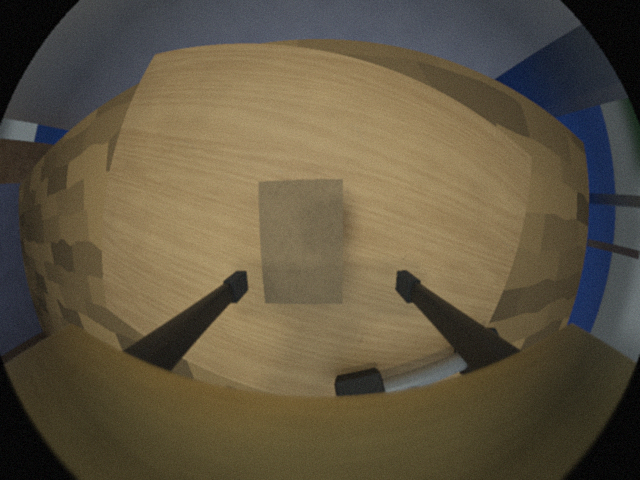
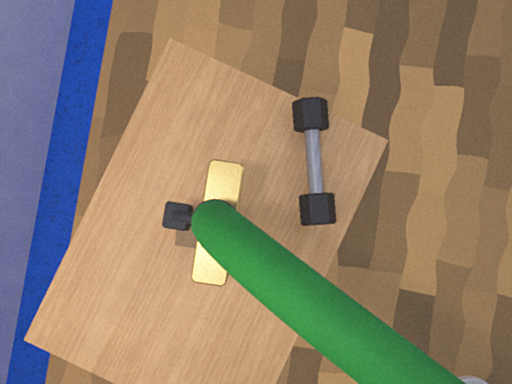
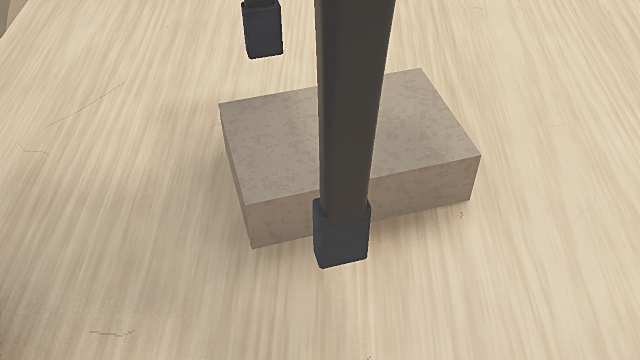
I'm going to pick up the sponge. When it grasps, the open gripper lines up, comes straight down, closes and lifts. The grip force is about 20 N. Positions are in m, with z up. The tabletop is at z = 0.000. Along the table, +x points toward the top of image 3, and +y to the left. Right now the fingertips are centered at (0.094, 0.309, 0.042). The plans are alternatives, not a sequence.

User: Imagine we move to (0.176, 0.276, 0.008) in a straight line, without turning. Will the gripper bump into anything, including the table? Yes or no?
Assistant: Yes

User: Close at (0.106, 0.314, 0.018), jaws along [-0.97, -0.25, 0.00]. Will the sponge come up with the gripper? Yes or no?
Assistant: Yes

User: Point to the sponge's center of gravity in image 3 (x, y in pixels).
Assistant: (342, 151)

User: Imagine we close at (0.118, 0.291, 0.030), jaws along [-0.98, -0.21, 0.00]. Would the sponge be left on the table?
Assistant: Yes

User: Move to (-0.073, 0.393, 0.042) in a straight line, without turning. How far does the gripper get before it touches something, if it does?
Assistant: About 0.135 m

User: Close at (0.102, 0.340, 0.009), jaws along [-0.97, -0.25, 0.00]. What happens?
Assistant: It's held firmly, and lifts cleanly.

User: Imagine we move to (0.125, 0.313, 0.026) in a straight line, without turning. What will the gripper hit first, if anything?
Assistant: Nothing

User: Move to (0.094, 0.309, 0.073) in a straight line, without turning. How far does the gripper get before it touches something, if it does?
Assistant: All the way

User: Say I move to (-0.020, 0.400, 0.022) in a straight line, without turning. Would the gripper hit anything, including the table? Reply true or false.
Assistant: true

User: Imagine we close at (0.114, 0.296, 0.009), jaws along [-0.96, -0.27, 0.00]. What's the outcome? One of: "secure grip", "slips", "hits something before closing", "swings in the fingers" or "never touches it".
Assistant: secure grip
